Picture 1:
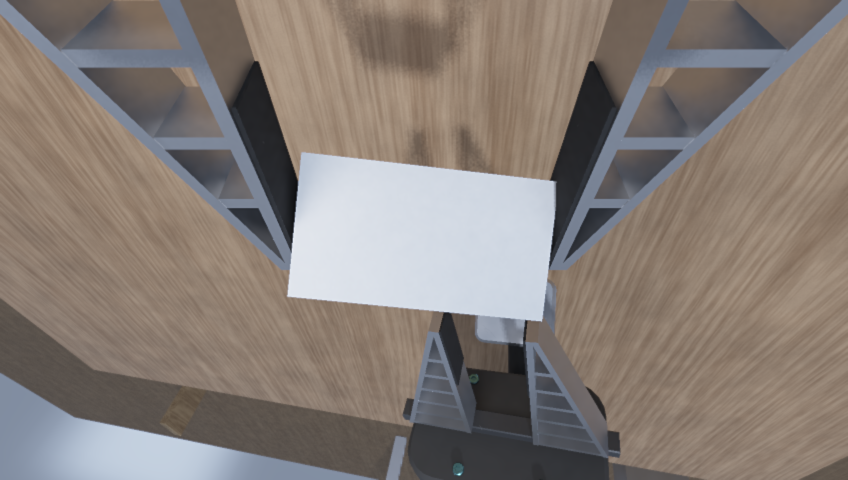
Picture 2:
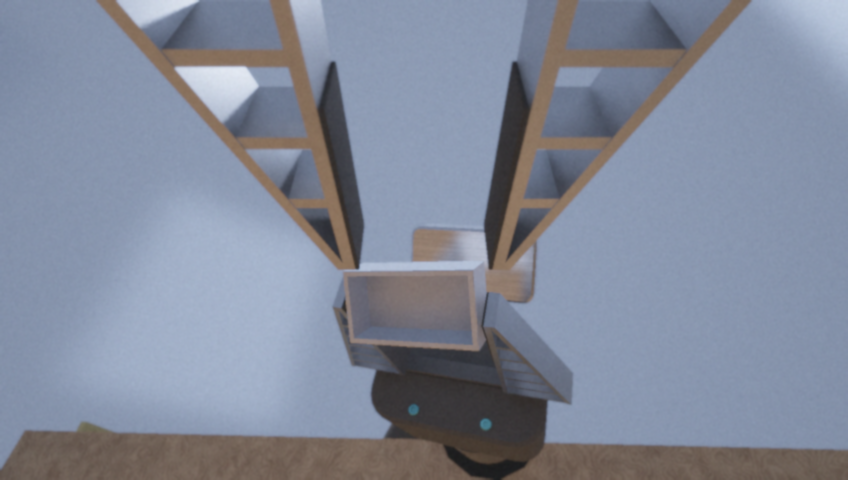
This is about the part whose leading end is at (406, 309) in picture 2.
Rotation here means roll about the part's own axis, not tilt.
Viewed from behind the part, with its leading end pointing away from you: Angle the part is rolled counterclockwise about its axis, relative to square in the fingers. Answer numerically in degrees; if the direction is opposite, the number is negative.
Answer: -6
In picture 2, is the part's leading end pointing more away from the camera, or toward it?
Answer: Toward
